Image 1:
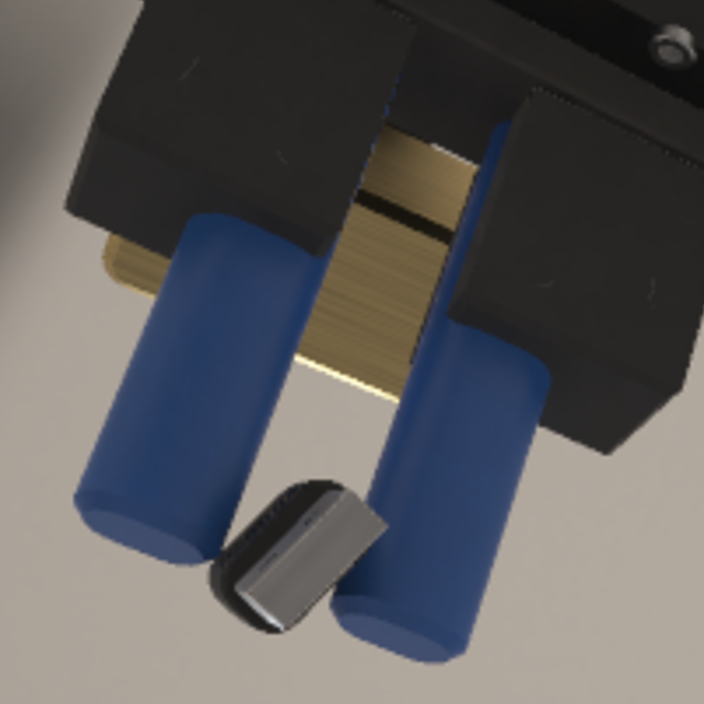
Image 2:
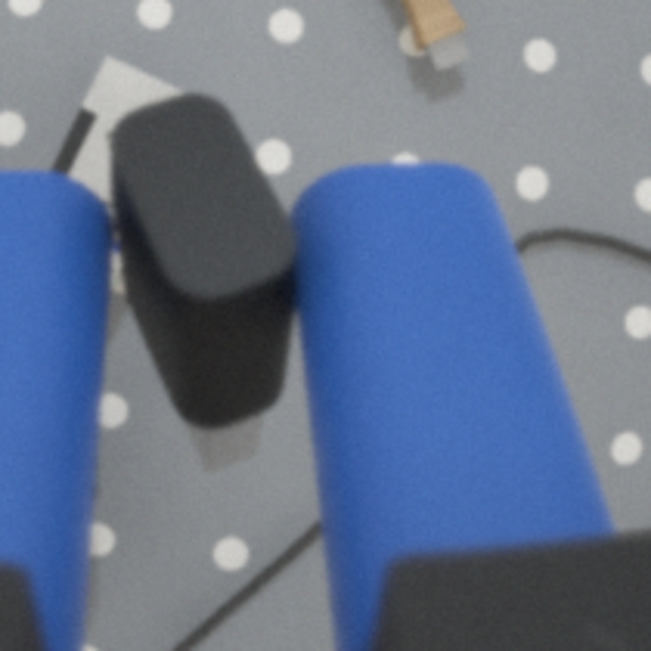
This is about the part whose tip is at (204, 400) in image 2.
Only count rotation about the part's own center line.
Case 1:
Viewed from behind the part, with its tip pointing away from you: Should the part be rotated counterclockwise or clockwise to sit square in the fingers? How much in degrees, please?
clockwise, 22°
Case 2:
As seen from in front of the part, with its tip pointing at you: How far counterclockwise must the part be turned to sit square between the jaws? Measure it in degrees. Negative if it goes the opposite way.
22
